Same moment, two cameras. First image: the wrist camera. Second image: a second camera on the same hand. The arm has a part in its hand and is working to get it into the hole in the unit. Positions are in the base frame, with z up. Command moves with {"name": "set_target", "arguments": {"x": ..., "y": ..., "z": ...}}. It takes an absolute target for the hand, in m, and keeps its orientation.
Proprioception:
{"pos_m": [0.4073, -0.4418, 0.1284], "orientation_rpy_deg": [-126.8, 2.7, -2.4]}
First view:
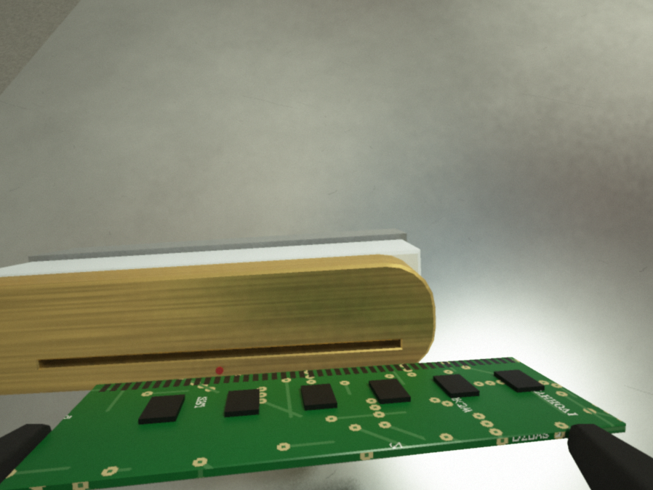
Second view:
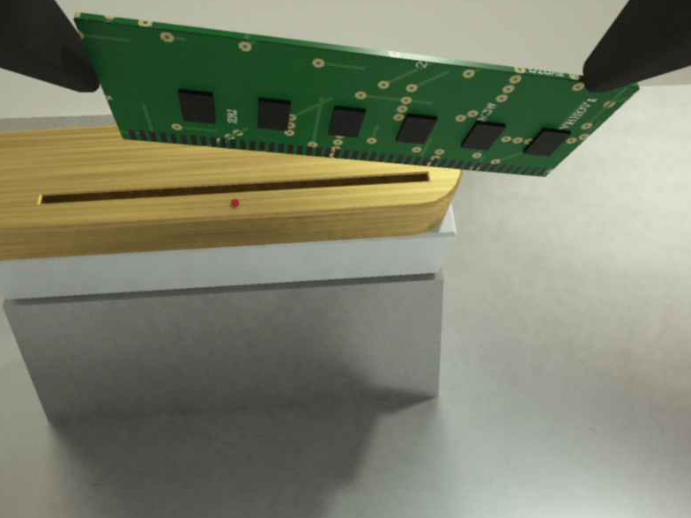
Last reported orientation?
[-126.8, 2.7, -2.4]

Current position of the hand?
[0.4073, -0.4418, 0.1284]
